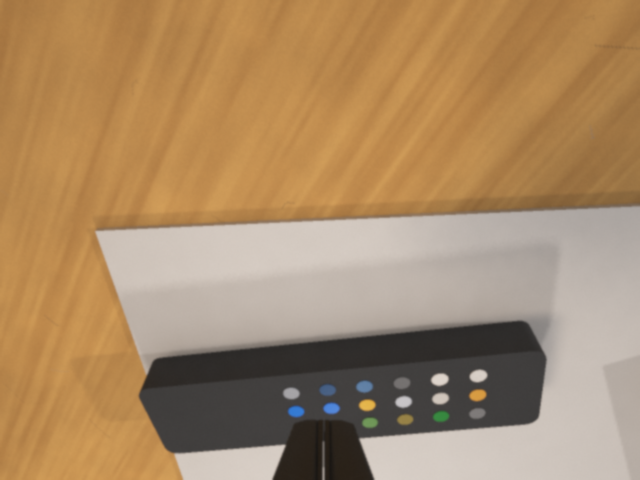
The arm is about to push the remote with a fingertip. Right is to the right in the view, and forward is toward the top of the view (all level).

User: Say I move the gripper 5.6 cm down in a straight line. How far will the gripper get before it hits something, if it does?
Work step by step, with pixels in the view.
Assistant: Path of the gripper's tip: (323, 423) to (324, 300)
Height above the table: 7.1 cm to 1.4 cm
Nothing is in the way.
Answer: All the way
